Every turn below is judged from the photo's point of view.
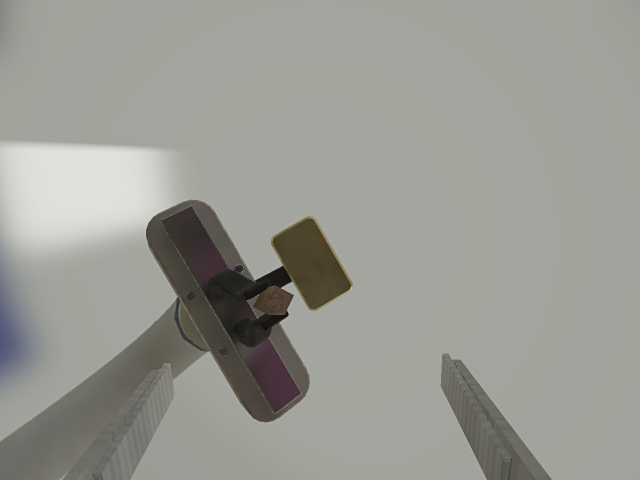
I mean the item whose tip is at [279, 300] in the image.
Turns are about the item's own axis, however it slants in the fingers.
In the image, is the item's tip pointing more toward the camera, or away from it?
toward
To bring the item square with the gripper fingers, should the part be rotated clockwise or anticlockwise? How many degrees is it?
31.9° clockwise
